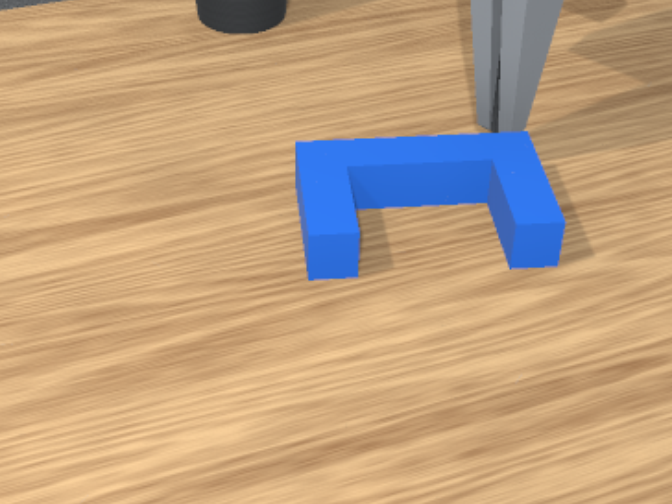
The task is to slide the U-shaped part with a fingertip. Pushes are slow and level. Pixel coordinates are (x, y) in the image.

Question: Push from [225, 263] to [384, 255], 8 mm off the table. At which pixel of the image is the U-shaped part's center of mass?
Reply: [420, 192]

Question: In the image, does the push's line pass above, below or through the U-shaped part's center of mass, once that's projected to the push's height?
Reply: Below it

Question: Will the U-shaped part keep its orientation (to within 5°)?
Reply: No.
